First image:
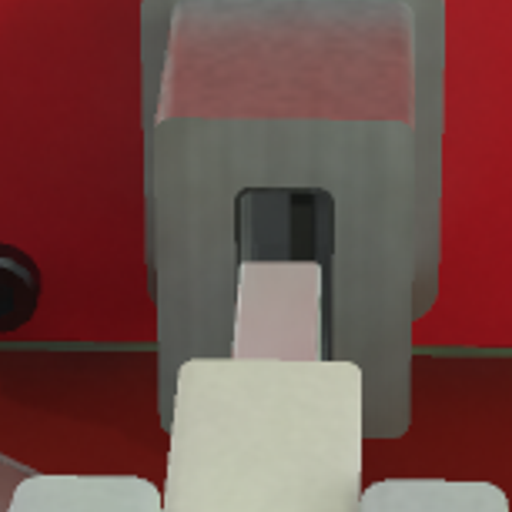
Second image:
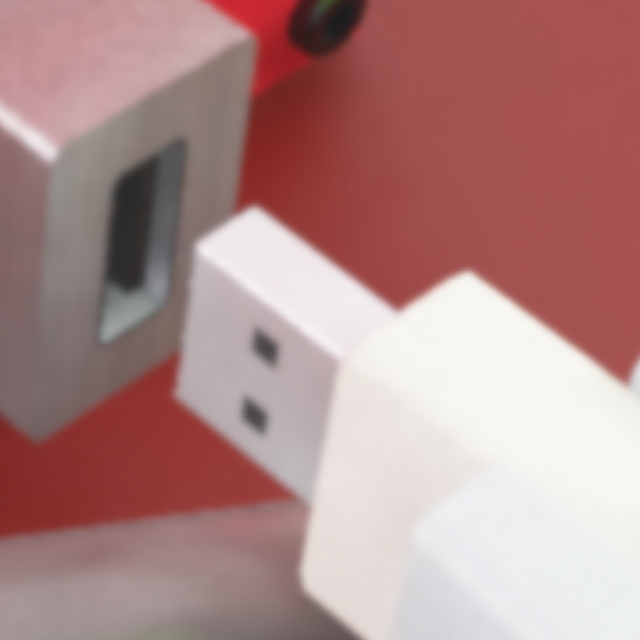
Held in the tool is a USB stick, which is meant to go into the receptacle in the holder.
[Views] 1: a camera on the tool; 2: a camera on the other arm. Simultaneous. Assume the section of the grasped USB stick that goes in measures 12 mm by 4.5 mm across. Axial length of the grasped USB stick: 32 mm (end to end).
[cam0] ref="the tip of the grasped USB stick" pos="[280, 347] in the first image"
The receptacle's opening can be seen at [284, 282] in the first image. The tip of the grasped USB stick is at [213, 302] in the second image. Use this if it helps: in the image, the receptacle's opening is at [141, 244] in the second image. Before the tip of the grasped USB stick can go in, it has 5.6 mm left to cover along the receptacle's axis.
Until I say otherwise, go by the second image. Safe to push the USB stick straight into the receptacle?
Yes. It's lined up and straight, so push it straight in.
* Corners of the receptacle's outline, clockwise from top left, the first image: [240, 191], [328, 192], [327, 370], [242, 369]
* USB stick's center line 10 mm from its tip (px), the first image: [273, 472]
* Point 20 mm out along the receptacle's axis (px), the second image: [412, 454]
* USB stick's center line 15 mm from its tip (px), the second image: [420, 463]
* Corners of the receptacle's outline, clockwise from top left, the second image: [115, 180], [184, 138], [165, 303], [100, 345]
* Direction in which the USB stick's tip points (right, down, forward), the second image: [-0.69, -0.55, 0.47]
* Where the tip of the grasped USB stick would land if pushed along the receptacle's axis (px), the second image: [141, 246]
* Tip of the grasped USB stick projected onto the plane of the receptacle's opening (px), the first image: [284, 285]
